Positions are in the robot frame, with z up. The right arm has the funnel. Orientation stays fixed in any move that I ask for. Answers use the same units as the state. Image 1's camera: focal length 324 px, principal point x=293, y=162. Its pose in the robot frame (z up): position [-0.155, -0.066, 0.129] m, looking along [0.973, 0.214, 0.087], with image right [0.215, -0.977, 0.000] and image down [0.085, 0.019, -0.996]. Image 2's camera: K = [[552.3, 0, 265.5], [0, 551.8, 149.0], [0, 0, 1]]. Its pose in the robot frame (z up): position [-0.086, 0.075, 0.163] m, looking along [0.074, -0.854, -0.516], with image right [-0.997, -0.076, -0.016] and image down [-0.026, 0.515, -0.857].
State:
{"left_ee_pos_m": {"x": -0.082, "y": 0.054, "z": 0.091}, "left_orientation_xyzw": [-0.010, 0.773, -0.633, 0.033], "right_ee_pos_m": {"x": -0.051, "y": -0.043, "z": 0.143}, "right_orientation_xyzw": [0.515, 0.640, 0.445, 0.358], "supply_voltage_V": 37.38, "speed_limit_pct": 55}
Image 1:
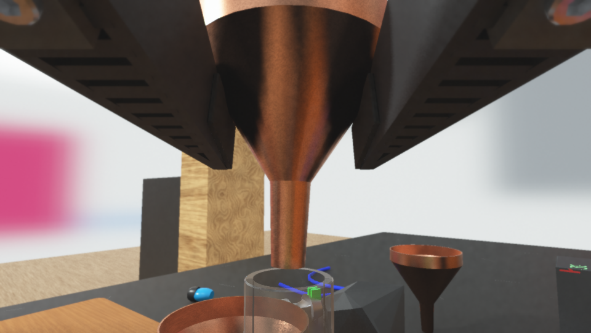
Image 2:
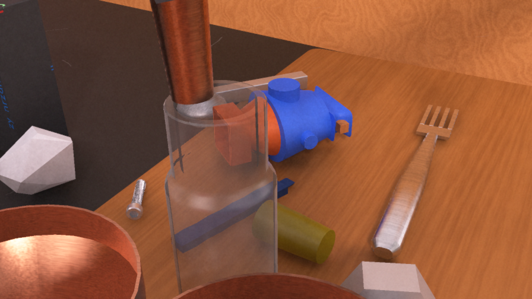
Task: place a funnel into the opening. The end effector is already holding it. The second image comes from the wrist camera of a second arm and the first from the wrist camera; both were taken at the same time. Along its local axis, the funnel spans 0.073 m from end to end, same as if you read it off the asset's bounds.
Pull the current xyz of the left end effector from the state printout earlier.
{"x": -0.082, "y": 0.054, "z": 0.091}
